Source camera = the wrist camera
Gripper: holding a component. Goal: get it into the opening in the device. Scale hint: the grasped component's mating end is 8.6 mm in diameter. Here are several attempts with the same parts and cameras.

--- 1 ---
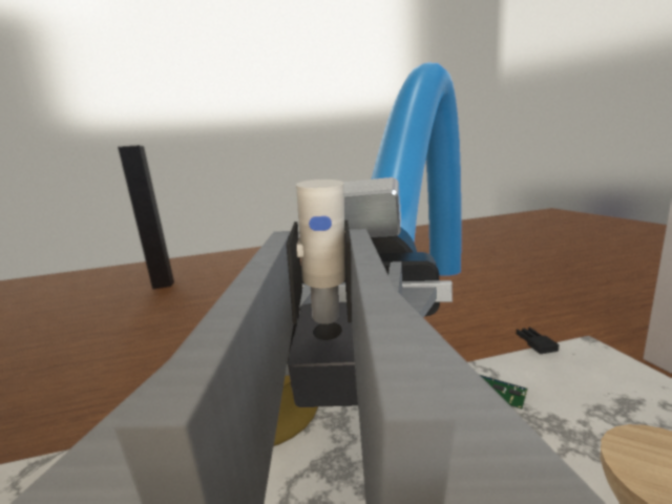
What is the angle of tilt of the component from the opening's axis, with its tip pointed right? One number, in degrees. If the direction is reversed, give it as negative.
-4

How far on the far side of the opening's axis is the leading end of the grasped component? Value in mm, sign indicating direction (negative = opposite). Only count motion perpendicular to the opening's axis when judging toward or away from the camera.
-2.8

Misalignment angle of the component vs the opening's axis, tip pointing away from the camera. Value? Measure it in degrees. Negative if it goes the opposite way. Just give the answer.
-1

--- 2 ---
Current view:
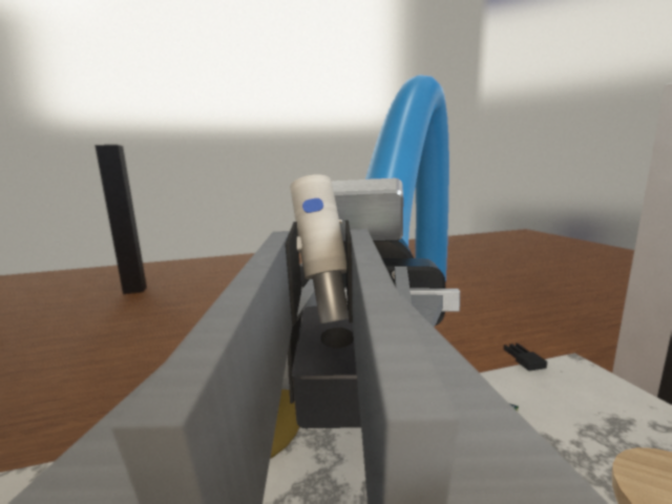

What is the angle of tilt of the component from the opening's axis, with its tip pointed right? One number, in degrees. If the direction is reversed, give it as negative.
8

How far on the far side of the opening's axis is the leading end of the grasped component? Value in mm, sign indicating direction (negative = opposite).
1.3

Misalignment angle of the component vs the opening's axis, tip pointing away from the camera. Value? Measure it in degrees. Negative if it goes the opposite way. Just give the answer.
-33

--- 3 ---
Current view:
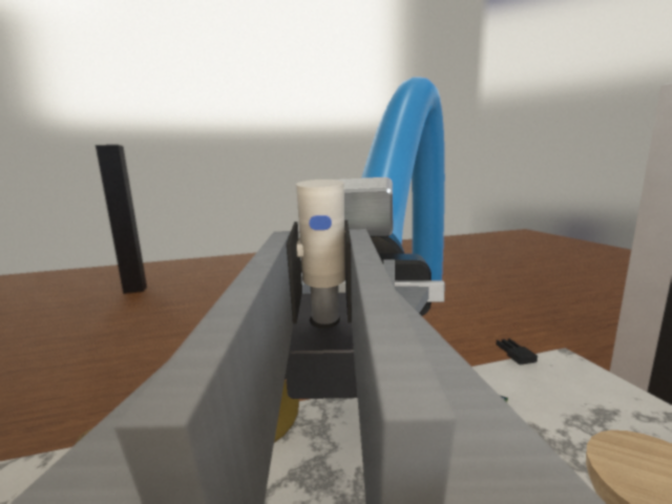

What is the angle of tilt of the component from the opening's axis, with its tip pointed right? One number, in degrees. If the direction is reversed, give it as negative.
0

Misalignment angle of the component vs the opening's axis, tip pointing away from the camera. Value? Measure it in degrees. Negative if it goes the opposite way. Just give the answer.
-1

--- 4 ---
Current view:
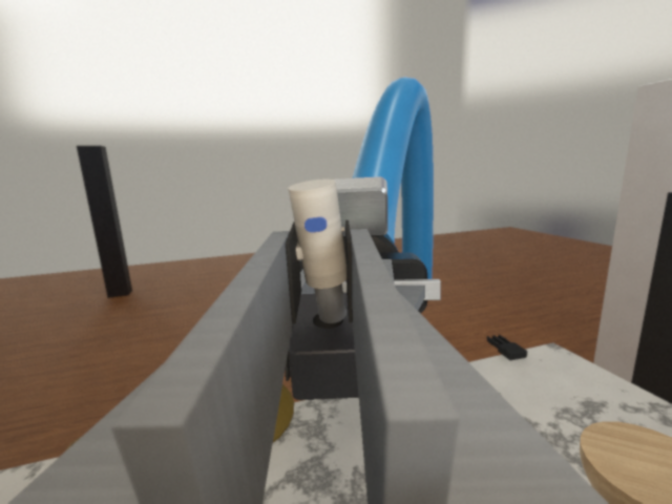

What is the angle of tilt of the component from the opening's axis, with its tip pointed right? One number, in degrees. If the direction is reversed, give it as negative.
6

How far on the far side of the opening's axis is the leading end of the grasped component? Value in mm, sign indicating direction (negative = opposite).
0.7

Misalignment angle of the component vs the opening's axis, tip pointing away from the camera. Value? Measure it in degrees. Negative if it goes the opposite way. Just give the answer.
1

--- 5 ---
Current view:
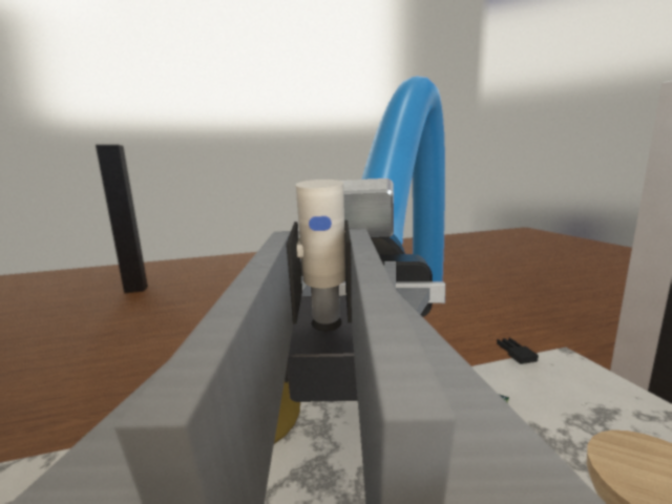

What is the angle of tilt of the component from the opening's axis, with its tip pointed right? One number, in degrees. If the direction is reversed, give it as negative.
0

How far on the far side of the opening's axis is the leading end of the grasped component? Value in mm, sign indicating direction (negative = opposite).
0.1

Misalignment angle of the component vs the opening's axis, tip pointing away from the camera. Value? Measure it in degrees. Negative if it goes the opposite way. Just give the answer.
0

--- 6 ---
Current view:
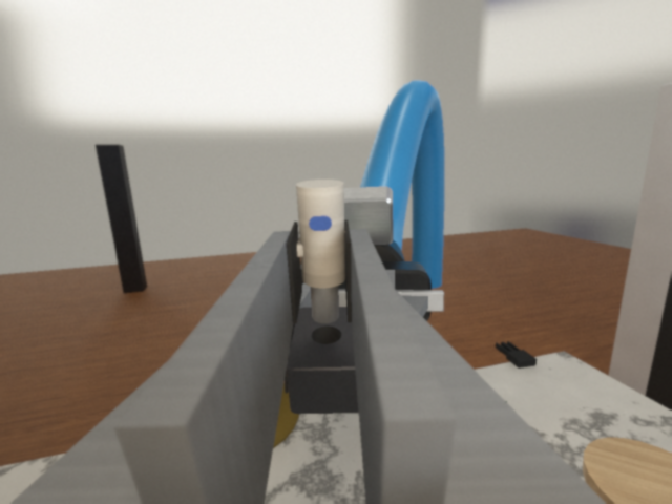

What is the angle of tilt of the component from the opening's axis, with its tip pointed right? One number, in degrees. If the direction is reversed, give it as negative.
0

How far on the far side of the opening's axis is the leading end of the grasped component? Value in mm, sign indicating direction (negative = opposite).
0.0

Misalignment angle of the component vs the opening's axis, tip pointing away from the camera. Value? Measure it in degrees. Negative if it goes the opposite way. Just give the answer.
0

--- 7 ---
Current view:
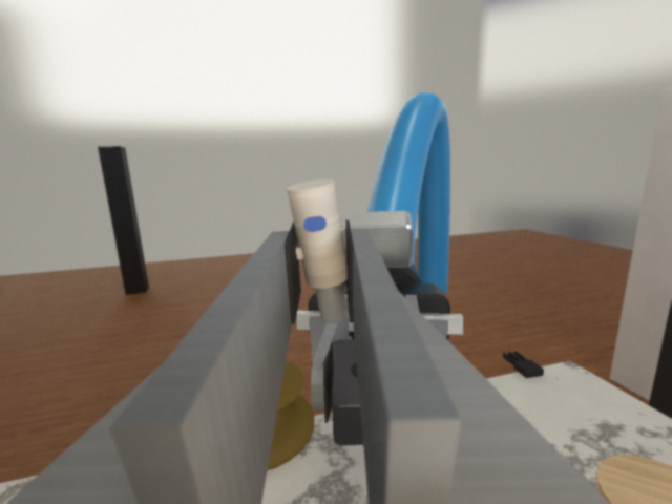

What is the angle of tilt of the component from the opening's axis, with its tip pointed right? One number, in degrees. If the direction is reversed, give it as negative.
7

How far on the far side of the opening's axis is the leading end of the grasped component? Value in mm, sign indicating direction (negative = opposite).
-2.8

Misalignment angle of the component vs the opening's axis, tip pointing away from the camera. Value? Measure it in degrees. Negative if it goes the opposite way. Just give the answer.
0

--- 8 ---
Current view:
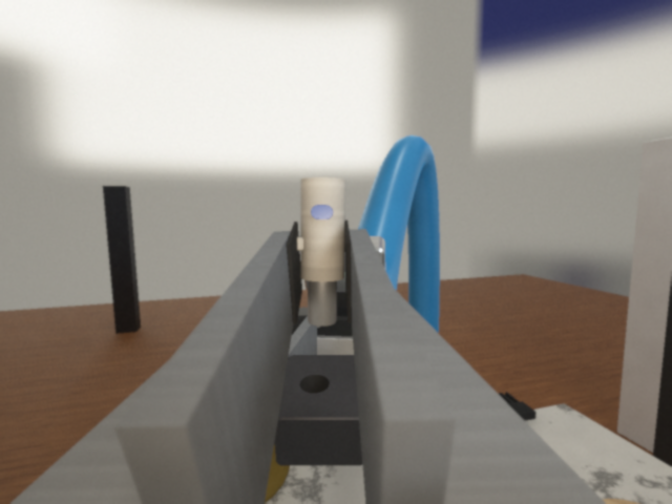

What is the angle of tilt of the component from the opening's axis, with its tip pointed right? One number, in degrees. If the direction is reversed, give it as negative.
-2

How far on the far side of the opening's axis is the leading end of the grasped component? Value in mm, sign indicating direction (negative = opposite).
-4.3

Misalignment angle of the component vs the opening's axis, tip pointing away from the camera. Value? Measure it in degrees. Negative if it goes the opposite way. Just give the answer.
-8
